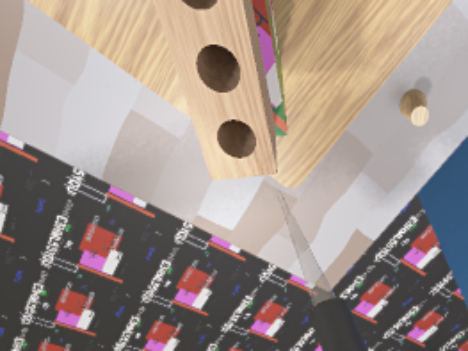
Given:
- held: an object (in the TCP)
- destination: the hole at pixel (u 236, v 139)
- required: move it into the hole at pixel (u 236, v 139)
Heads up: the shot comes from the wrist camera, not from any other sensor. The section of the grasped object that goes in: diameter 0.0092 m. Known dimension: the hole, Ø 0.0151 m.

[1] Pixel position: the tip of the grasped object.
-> (278, 192)
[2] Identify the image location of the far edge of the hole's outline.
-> (237, 158)
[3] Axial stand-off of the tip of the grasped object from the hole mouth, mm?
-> 23 mm
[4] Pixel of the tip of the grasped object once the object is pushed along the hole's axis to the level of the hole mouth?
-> (277, 164)
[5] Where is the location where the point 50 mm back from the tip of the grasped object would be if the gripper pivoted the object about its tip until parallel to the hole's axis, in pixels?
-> (282, 272)
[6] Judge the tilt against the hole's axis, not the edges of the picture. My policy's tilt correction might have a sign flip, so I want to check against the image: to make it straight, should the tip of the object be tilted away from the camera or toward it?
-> The tip should be tilted away from the camera.
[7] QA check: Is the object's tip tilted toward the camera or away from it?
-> The tip is tilted 26° toward the camera.
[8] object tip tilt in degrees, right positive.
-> -20
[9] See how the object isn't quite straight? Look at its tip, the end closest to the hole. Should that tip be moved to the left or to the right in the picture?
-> Right
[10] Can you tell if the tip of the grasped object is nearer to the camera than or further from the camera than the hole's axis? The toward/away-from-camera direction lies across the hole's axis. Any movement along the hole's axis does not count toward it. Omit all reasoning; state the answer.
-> further
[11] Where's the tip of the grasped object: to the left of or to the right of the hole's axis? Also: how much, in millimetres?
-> right, 16 mm
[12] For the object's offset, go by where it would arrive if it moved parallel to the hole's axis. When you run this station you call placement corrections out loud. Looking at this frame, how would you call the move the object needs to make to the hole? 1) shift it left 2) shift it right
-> 1
